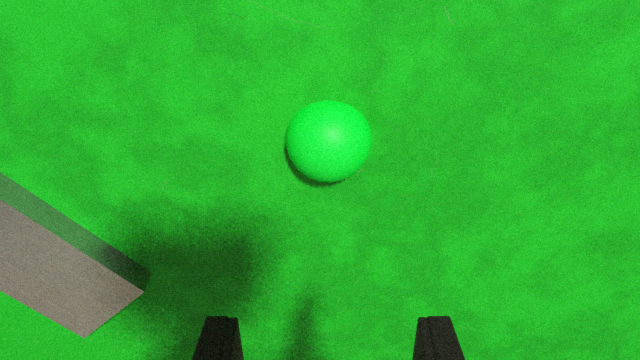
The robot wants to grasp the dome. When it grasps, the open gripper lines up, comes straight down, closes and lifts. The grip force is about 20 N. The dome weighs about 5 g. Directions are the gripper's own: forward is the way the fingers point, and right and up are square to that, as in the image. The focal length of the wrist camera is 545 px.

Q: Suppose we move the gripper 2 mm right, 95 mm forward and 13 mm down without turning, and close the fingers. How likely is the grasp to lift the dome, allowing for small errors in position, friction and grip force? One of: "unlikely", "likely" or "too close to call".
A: too close to call
